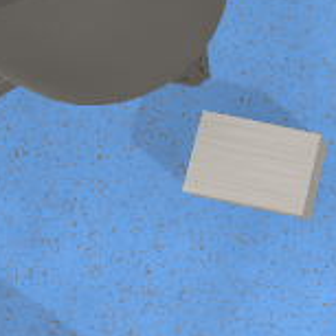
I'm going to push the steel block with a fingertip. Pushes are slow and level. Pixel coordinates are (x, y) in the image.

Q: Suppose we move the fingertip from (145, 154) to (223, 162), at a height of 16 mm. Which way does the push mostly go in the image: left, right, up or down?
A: right

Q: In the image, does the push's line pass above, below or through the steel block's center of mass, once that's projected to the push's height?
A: Through it

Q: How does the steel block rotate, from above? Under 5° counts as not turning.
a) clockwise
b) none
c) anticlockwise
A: b
